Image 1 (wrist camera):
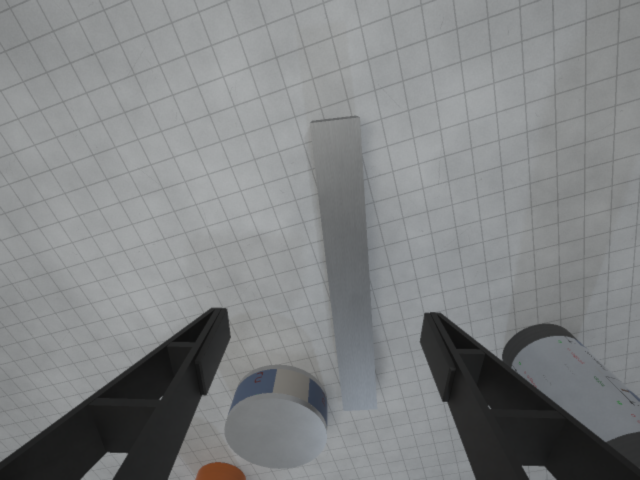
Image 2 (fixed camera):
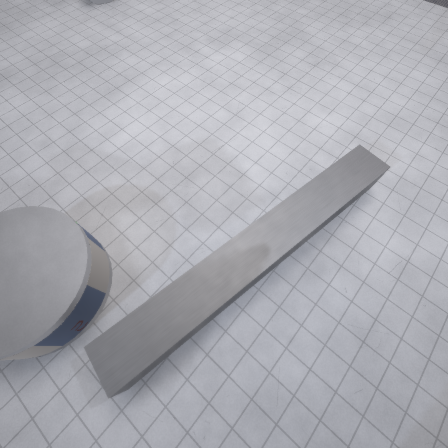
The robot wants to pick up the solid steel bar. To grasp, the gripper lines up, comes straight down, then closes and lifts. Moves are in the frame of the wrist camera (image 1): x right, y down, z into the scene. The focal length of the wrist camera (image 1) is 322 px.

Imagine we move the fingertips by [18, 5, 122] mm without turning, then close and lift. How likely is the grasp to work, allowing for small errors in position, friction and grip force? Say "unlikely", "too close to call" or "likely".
likely

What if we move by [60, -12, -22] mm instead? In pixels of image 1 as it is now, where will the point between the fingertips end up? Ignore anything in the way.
[563, 301]

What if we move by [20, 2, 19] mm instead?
[376, 317]
